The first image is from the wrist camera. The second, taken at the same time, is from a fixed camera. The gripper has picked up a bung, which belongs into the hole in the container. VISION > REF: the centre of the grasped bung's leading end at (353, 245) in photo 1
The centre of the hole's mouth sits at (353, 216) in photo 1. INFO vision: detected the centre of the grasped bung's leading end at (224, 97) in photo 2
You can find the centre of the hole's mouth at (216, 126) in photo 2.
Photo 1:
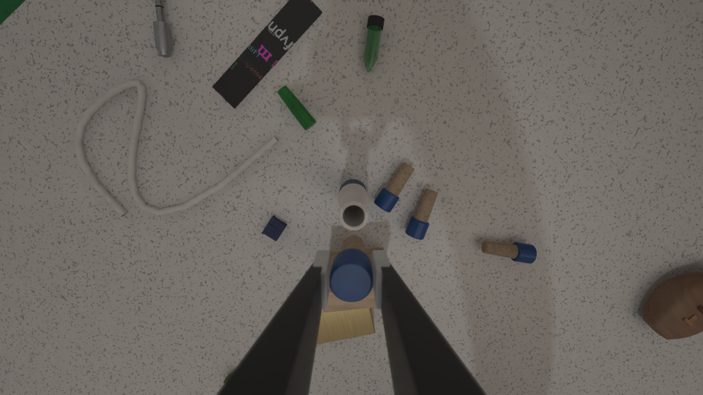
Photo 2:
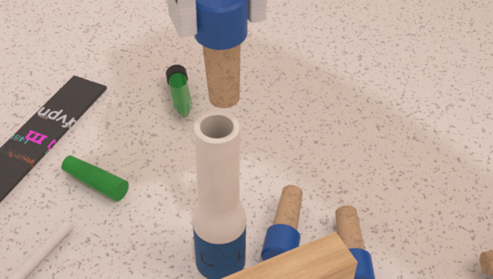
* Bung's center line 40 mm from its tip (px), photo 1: (351, 275)
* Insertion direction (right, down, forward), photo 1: [0.00, -0.17, 0.99]
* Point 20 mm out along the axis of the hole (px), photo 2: (215, 90)
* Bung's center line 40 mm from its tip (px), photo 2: (219, 10)
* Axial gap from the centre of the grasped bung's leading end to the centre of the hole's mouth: 25.5 mm
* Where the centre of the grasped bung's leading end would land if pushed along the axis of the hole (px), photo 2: (225, 144)
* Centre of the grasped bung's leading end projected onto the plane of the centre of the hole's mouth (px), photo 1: (353, 232)
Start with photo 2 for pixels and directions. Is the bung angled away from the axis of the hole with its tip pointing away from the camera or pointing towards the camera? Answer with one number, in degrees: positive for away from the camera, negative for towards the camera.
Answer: 1
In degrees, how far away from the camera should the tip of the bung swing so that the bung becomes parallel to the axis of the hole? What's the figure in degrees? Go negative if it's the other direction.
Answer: -1
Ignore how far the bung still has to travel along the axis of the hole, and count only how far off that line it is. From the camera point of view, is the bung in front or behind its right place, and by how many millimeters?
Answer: In front, 10.5 mm
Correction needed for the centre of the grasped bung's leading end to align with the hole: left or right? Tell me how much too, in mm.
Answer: Left, 3.2 mm
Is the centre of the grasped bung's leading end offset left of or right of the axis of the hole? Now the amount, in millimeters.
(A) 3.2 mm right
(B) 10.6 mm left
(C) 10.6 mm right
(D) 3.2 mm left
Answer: A
